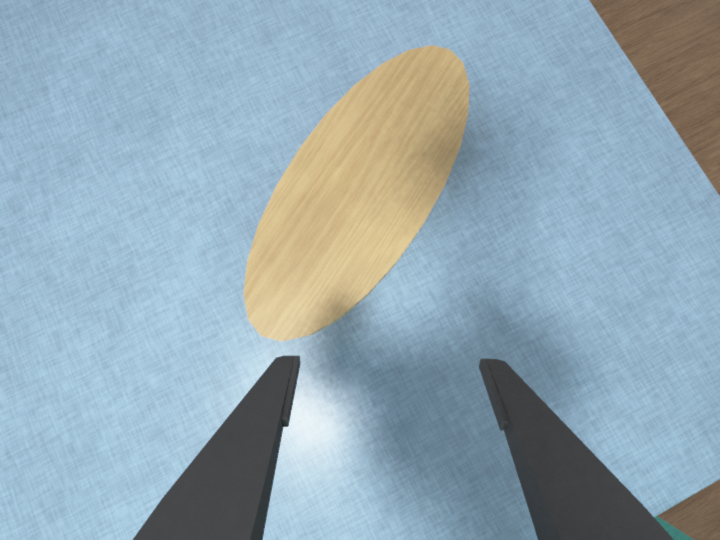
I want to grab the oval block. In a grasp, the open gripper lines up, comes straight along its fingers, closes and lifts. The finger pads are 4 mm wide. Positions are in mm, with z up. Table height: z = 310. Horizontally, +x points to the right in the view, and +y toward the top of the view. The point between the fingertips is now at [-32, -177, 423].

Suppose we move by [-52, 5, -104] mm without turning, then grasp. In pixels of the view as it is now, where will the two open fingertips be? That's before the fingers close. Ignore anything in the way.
[240, 336] and [339, 337]

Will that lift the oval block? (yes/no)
no
